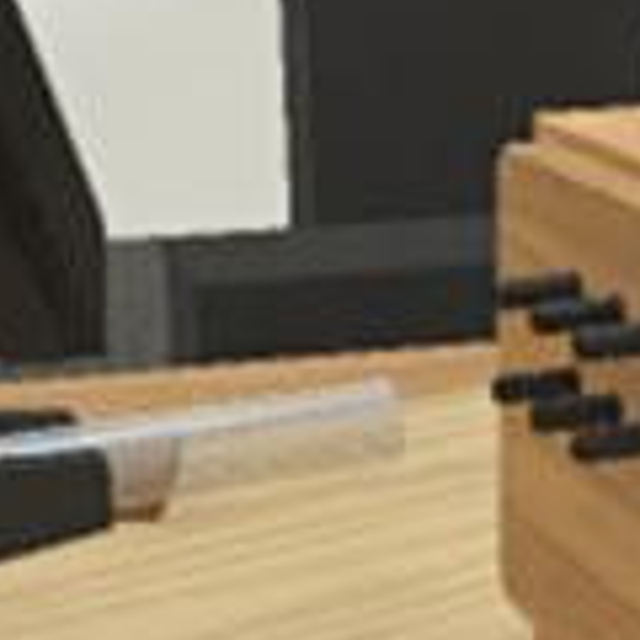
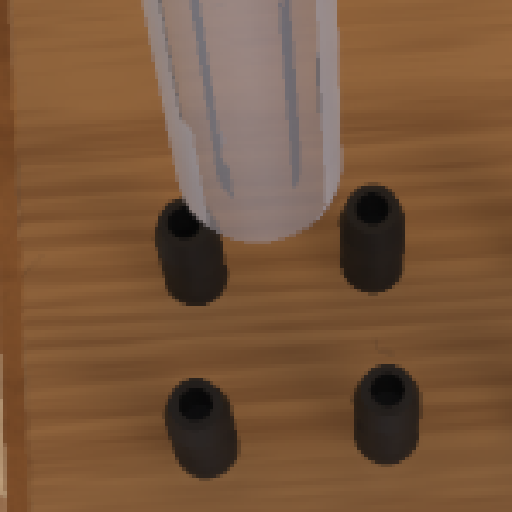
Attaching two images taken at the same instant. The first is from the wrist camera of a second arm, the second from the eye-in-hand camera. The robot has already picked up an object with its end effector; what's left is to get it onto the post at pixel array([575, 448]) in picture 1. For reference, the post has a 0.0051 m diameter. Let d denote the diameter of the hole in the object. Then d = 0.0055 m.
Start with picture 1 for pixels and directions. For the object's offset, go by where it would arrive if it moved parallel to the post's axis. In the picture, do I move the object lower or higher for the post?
Move it lower in the picture.
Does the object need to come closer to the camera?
Yes.
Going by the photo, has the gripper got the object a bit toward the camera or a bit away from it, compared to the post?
A bit away from the camera, 4 mm.
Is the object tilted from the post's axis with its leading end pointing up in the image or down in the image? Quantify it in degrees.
1 deg up
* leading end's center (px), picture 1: (392, 421)
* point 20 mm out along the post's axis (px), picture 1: (437, 467)
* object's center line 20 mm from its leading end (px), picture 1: (247, 443)
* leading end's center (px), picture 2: (258, 166)
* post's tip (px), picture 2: (184, 222)
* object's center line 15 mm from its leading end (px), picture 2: (248, 71)
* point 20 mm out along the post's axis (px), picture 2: (163, 124)
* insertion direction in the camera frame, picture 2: [0.01, 0.28, 0.96]
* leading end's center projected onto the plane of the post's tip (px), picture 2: (272, 279)
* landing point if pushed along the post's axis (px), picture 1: (556, 400)
